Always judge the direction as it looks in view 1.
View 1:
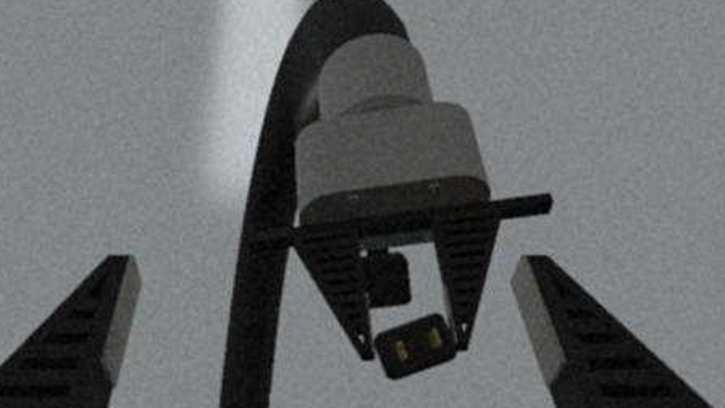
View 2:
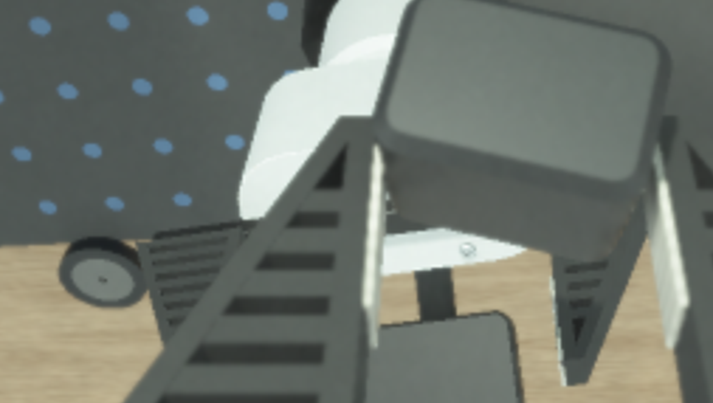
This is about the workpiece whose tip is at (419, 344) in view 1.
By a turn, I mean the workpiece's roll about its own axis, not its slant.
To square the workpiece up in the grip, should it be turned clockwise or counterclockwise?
clockwise
